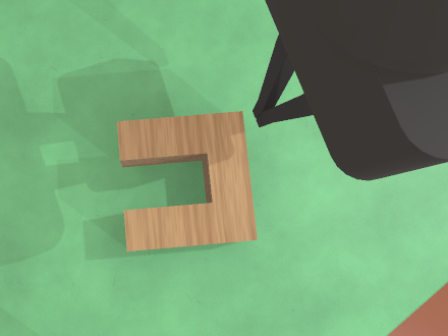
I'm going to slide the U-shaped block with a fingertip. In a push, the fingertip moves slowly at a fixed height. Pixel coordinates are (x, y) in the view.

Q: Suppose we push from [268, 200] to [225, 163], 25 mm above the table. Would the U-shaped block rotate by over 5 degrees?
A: Yes
